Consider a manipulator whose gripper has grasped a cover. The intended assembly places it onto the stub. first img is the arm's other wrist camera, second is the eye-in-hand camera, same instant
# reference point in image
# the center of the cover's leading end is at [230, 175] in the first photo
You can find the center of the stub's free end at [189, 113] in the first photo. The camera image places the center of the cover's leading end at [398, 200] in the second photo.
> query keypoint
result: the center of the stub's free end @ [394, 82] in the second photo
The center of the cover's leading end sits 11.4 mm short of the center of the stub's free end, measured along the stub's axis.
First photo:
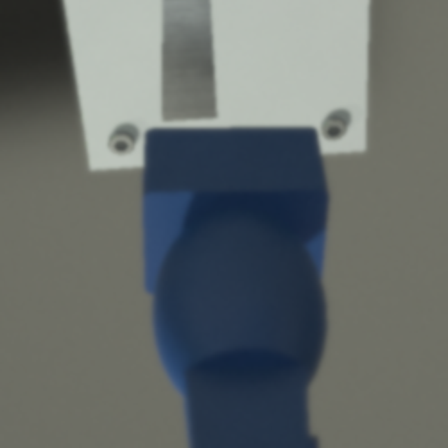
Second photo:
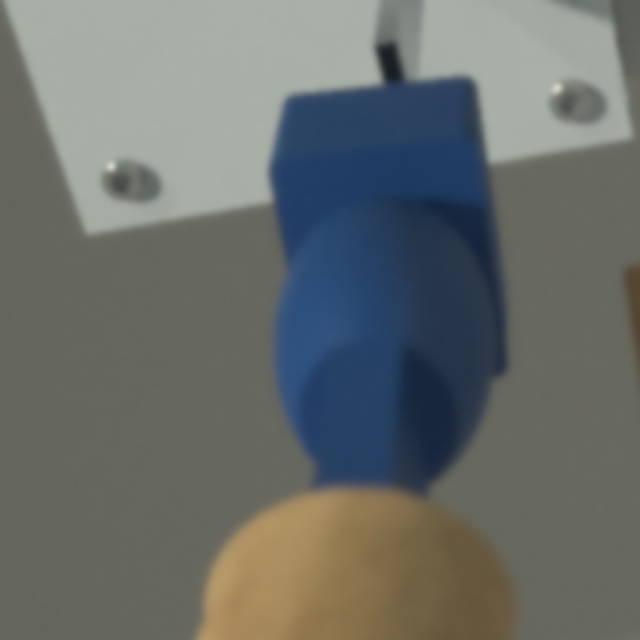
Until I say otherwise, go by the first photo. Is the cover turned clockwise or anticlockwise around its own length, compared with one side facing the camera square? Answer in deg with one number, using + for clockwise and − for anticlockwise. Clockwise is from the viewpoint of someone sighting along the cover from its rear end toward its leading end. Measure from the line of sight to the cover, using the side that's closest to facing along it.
4

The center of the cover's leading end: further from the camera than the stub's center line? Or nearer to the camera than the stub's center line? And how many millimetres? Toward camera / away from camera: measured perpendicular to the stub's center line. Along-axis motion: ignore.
0.1 mm further

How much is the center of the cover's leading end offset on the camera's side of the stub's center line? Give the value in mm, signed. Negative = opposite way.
-0.1

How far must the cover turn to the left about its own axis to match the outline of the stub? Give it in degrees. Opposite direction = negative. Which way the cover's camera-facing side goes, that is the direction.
4

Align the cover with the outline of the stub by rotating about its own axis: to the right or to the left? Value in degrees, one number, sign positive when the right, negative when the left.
-4

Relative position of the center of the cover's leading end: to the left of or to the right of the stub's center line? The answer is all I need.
right

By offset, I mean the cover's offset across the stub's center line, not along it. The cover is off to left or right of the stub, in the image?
Right
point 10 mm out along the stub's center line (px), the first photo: [190, 168]
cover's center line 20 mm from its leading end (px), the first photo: [240, 313]
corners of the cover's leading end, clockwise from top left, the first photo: [143, 125], [318, 124], [310, 222], [146, 225]
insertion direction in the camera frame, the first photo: [-0.10, -0.58, 0.81]
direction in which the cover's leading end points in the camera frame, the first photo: [-0.10, -0.58, 0.81]
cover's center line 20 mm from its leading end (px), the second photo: [385, 346]
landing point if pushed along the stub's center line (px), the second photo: [403, 133]
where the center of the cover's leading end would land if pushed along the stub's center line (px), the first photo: [226, 113]
